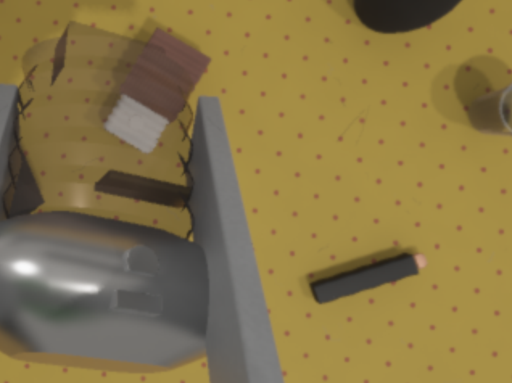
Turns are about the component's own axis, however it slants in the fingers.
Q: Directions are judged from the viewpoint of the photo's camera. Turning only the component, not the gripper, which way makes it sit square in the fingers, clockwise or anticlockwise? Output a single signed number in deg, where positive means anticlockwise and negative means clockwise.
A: +20.6
